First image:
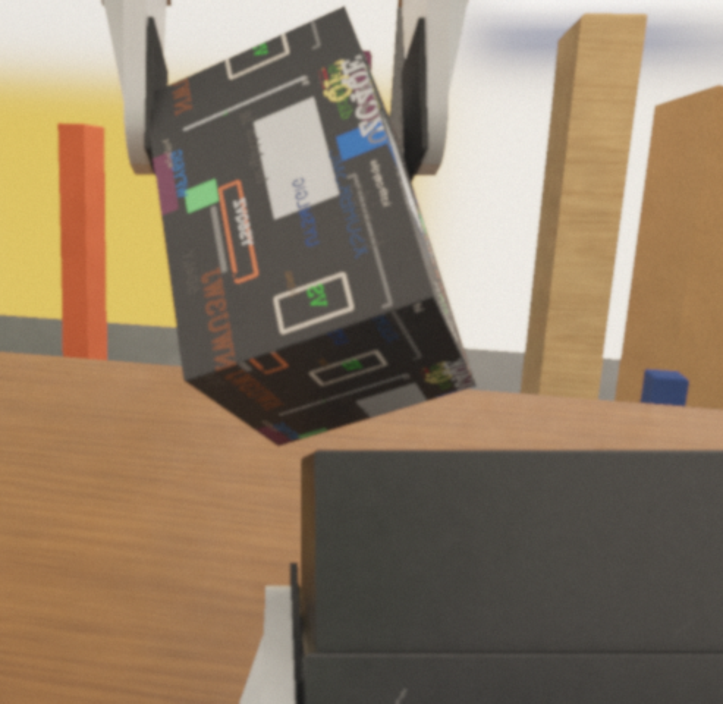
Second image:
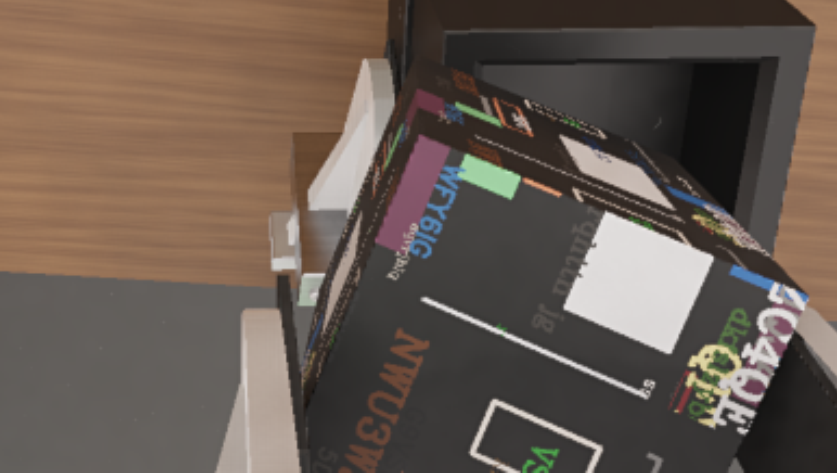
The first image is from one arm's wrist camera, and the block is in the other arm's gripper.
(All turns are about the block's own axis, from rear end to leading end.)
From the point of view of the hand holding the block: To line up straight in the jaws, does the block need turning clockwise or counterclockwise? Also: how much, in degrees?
22° counterclockwise
